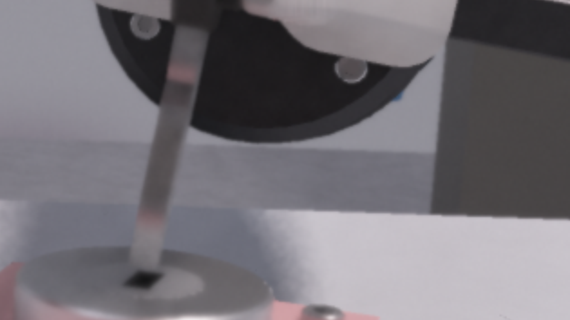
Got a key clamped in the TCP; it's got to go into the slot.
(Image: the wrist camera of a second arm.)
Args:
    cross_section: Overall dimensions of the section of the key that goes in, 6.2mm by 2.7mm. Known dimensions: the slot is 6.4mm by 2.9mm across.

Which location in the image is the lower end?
[142, 265]

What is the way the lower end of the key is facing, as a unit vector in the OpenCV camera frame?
[-0.19, 0.98, 0.10]

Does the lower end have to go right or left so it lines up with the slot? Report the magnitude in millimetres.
0.2 mm right

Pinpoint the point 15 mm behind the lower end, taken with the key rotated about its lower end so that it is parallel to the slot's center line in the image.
[151, 119]

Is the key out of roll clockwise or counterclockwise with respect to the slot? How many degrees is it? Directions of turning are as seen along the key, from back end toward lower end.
8° counterclockwise

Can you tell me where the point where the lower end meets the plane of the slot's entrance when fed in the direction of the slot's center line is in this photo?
[141, 283]

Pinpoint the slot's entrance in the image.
[143, 280]

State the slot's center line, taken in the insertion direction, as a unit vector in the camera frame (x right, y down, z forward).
[-0.04, 0.99, 0.17]

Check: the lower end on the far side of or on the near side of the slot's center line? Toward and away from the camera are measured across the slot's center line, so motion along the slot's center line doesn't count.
near side

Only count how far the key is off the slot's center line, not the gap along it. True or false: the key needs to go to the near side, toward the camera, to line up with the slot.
False

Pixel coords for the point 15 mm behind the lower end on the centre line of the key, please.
[173, 121]

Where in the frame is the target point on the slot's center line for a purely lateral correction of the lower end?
[144, 262]

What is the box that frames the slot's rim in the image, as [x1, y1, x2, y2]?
[120, 270, 165, 290]

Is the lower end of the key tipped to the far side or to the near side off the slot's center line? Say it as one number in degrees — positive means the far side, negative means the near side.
-5

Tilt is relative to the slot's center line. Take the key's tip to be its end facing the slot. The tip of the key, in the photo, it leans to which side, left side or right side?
left
